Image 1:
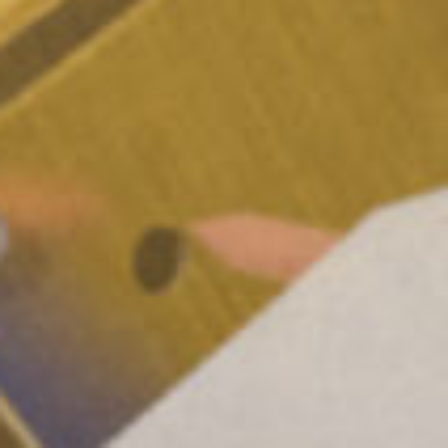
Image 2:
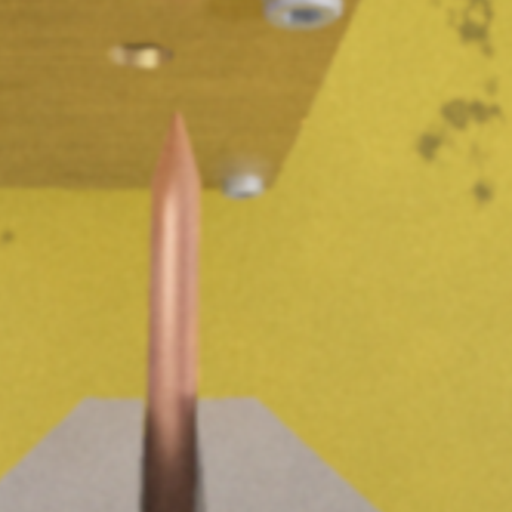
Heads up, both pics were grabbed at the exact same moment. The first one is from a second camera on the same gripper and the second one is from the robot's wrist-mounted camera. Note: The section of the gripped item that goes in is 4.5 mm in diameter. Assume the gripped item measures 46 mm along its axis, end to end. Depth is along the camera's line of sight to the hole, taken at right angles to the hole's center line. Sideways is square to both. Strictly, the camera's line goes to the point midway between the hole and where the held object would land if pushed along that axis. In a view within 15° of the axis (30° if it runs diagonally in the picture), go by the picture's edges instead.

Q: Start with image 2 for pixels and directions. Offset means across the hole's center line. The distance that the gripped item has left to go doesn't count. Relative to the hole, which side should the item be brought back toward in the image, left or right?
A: Left
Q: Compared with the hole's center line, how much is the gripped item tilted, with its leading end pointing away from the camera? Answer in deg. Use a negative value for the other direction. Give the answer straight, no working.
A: 4.3
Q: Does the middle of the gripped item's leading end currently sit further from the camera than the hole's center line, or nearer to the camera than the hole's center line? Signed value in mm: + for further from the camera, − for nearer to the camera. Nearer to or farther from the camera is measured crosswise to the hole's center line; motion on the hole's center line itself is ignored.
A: 1.3
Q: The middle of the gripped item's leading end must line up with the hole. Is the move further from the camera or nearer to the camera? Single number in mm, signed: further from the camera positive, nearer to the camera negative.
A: -1.3
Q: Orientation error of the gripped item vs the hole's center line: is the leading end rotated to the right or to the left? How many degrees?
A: 1.0° right
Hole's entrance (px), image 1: (162, 261)
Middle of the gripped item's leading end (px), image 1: (193, 227)
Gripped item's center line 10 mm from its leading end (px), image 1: (269, 247)
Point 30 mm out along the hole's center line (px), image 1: (426, 306)
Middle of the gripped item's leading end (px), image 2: (176, 113)
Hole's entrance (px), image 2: (141, 55)
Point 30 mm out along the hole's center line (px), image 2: (137, 375)
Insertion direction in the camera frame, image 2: [0.00, -0.94, 0.35]
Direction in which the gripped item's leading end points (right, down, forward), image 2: [0.02, -0.91, 0.42]
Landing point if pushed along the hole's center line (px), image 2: (176, 60)
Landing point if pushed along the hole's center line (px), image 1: (153, 221)
